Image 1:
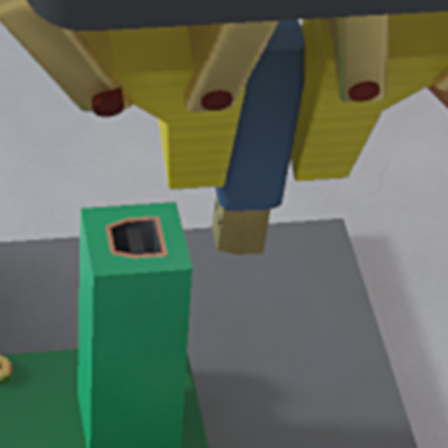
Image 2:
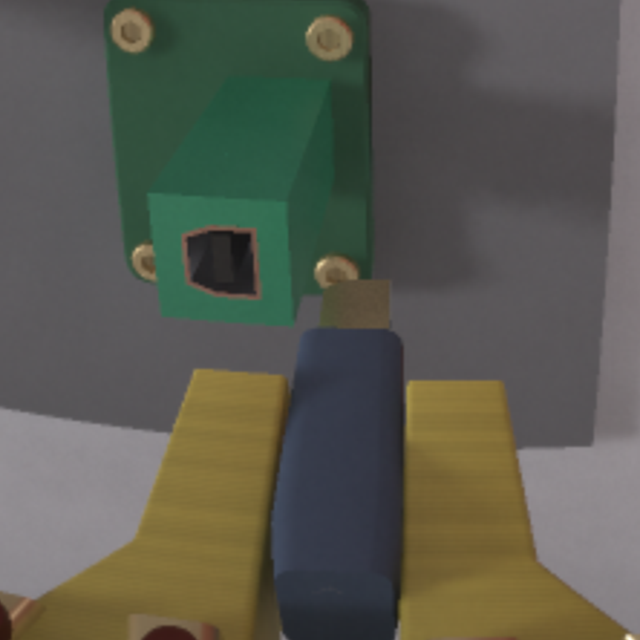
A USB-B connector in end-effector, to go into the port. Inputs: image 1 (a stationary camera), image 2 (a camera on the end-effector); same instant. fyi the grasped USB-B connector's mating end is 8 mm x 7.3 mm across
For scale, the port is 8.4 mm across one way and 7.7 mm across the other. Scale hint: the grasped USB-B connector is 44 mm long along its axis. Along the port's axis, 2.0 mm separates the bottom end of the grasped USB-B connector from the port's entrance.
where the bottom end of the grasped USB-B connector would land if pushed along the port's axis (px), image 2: [359, 298]

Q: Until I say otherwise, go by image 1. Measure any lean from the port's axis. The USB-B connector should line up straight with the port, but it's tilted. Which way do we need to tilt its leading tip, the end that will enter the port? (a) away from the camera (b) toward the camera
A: b

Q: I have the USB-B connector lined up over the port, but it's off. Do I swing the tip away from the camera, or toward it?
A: Toward the camera.
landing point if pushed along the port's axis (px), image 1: [235, 247]

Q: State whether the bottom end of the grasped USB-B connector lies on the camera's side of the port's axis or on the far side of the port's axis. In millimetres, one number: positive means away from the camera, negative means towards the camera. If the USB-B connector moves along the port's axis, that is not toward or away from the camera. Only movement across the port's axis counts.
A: -1

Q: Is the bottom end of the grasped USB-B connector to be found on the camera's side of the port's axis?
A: yes
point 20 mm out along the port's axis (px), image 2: [178, 356]
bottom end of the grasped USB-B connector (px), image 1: [236, 237]
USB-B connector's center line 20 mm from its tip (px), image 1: [251, 146]

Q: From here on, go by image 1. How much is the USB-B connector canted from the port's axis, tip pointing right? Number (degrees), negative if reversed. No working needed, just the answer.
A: -3

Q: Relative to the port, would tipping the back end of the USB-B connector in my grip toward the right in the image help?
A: No

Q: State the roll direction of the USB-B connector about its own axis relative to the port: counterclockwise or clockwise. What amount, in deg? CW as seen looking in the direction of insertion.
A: 0 degrees
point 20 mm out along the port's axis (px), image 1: [139, 140]
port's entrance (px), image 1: [135, 237]
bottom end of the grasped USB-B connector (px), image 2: [358, 306]
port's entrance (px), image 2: [220, 262]

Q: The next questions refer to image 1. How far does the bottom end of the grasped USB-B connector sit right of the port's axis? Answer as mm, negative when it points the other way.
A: +16

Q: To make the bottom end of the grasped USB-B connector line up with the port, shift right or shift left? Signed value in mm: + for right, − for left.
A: -16
